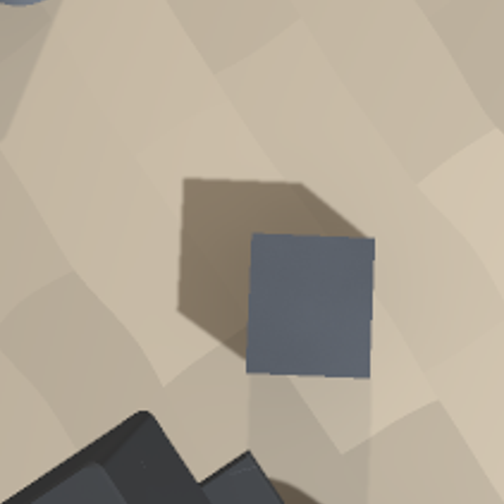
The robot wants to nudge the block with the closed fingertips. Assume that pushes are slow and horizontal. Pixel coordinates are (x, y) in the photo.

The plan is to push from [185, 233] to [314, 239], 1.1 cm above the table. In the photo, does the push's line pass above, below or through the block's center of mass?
Above it

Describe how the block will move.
It slides, and turns clockwise by about 35° (seen from above).
